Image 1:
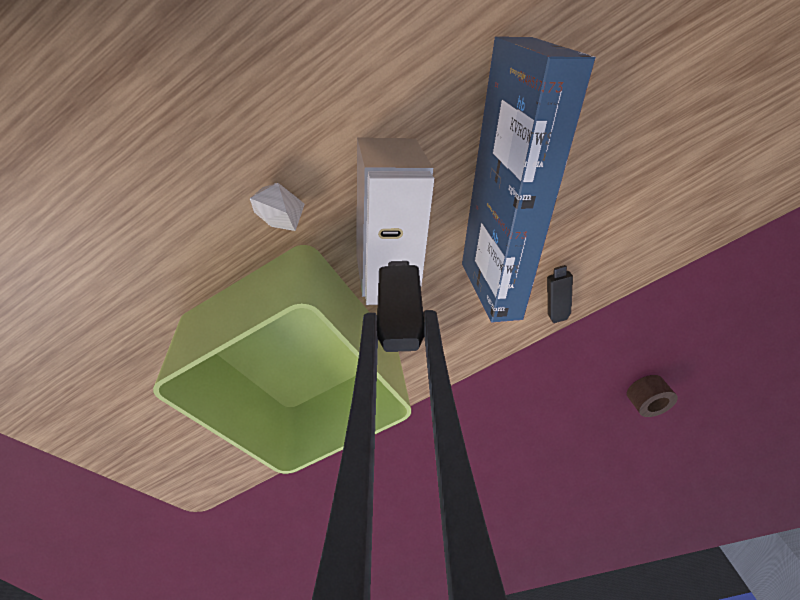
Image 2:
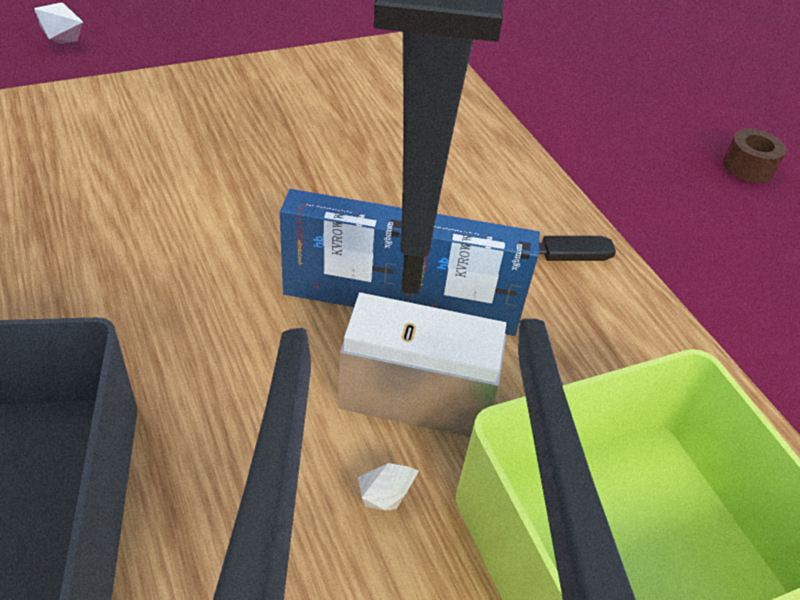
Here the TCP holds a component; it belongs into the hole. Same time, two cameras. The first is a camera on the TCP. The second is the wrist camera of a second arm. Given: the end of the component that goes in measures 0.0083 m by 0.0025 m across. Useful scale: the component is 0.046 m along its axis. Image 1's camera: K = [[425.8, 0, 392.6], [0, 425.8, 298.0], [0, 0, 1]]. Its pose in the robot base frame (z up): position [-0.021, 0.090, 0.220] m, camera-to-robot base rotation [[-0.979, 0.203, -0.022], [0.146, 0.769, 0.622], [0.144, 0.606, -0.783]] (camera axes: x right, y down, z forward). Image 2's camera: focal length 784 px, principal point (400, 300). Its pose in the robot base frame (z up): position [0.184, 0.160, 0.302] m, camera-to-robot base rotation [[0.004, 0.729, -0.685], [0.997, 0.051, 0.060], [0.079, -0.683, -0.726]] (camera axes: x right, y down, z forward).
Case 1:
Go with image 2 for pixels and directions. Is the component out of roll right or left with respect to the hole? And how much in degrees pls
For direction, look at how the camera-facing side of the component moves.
6° right

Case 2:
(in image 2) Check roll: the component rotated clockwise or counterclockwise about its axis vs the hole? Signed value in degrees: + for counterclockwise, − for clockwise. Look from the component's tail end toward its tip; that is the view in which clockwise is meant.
6

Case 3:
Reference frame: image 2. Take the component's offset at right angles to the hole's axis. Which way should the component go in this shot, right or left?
It should go right.

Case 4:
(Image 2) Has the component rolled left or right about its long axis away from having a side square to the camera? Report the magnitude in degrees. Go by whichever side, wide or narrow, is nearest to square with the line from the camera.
1° left

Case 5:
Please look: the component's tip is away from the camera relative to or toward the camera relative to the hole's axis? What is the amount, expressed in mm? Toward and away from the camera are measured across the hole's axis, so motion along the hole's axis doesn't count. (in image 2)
0 mm

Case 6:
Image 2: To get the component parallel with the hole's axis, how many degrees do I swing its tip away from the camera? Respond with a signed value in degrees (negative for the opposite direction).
-8
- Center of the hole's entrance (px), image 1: (390, 233)
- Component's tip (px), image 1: (398, 263)
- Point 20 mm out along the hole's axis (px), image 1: (397, 257)
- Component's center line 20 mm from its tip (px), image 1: (399, 294)
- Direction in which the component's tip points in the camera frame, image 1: [0.00, -0.61, 0.79]
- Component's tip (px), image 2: (410, 289)
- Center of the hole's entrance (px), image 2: (408, 332)
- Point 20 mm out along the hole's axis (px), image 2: (413, 299)
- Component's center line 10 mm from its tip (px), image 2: (412, 273)
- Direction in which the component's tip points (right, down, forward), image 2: [-0.05, 0.58, 0.81]
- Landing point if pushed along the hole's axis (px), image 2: (405, 332)
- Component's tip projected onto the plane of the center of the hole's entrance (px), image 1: (389, 230)
